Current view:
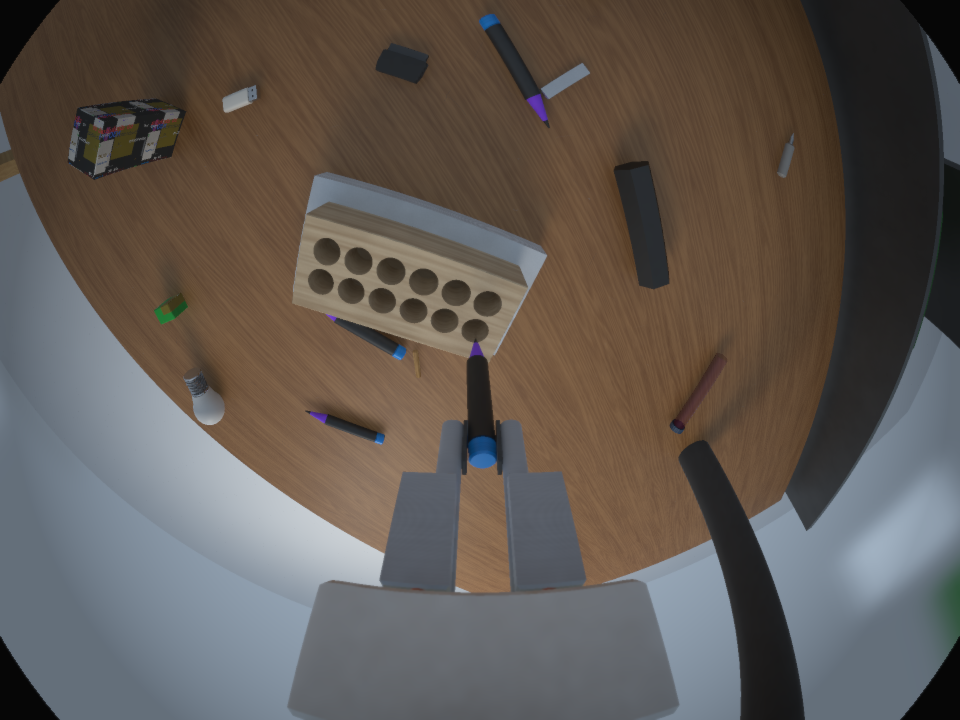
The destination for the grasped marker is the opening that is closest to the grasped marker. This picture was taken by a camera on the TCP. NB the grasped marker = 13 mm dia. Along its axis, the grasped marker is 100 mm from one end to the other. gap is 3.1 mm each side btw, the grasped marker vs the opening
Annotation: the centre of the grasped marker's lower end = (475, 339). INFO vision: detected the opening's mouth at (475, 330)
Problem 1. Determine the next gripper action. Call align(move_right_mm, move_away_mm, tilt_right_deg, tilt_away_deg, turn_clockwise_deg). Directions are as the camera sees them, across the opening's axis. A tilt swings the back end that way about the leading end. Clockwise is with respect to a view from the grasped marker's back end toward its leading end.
align(-0.1, 1.2, 0, 0, 0)
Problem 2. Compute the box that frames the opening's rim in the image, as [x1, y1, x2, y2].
[461, 318, 488, 342]
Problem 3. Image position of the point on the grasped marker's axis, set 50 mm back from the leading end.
(478, 388)
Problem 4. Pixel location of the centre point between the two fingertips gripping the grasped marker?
(481, 426)
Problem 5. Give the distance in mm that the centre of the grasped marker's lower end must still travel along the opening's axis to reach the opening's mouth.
12.9 mm
